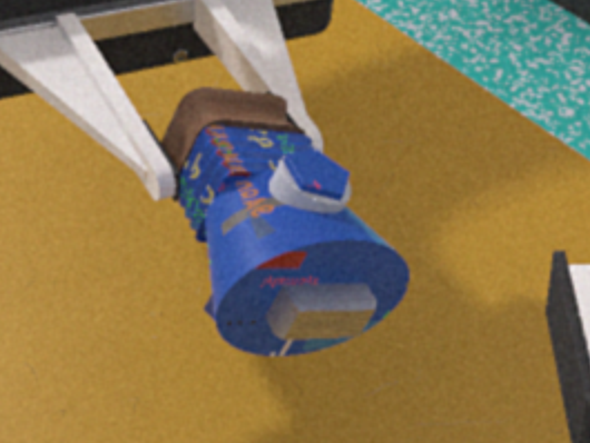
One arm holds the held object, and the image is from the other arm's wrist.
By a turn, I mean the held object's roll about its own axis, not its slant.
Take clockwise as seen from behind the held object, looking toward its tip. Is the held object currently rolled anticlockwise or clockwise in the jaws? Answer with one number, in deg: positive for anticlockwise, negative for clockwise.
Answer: 18.9
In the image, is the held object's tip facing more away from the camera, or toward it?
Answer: Toward
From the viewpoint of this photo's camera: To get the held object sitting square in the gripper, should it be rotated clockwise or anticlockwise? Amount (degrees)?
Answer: Anticlockwise, 18.9°
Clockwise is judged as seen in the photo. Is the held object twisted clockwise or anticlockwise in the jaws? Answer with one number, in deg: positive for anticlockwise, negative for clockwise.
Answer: -18.9
